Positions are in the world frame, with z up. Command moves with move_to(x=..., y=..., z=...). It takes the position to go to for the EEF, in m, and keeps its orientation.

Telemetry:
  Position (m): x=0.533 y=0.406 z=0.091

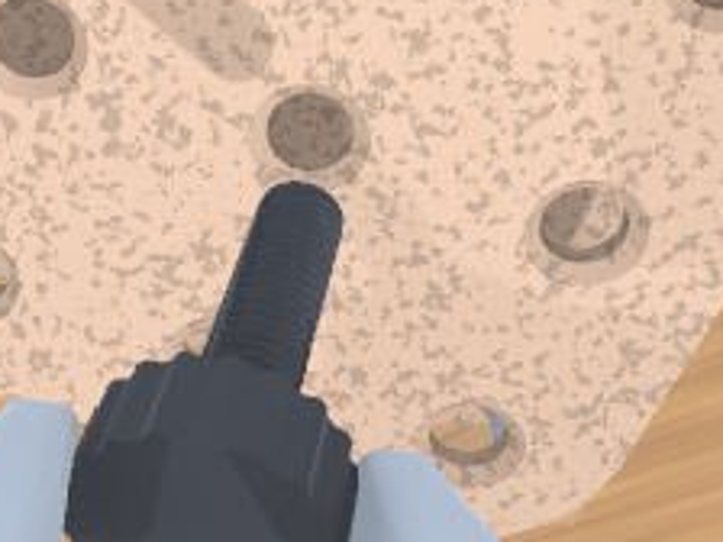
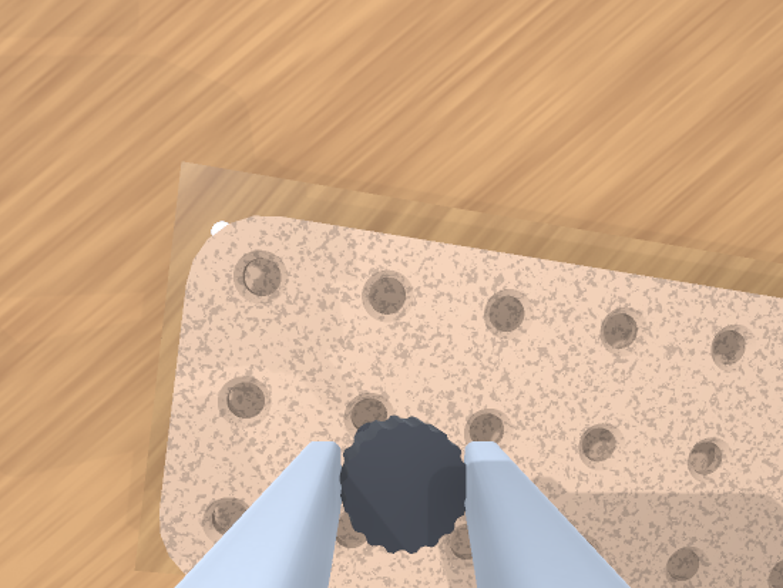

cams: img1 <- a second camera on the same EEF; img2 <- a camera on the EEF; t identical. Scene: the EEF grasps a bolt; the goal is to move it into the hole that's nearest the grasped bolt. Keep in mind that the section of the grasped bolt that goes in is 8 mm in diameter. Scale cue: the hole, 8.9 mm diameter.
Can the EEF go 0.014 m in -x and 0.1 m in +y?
move_to(x=0.519, y=0.506, z=0.091)
